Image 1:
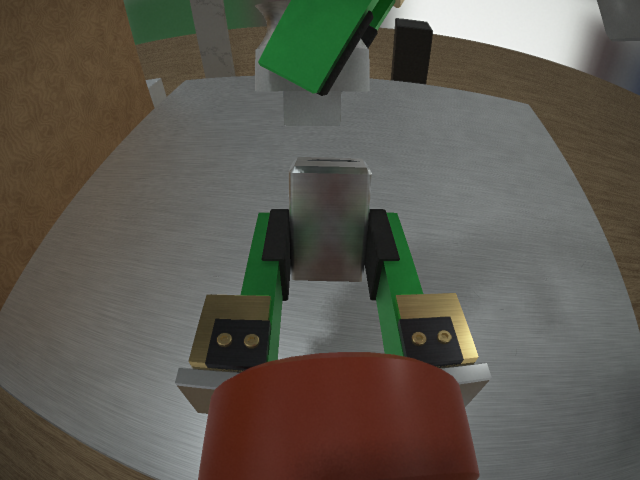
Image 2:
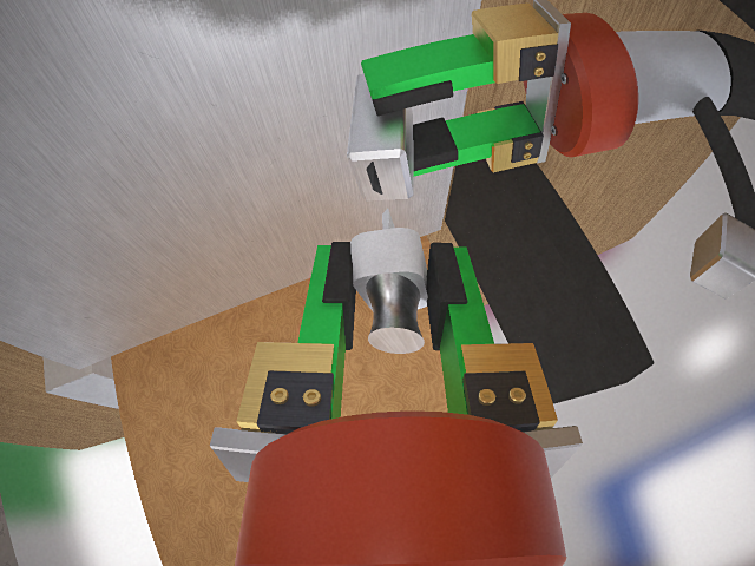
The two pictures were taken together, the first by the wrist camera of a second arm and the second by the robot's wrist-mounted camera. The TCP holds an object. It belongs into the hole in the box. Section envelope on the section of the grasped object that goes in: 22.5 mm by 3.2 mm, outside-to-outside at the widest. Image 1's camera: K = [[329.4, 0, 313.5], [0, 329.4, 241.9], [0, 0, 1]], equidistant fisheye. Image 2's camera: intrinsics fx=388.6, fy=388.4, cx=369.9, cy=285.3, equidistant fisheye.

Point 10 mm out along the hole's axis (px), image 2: [372, 199]
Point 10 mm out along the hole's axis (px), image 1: [334, 137]
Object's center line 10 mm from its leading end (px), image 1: [312, 100]
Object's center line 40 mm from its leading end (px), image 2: [395, 317]
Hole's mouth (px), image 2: [374, 179]
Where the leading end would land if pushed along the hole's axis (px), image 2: [390, 190]
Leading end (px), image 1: [312, 125]
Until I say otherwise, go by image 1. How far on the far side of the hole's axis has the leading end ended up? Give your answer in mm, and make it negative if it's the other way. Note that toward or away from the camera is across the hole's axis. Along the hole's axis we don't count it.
-5.4
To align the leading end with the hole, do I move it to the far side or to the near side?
Far side
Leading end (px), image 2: [389, 222]
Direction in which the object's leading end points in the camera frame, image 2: [-0.04, -0.93, 0.36]
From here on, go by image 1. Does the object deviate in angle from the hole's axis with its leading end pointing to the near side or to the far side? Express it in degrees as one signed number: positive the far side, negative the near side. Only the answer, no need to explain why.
6
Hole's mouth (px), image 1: [333, 160]
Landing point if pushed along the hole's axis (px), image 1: [312, 162]
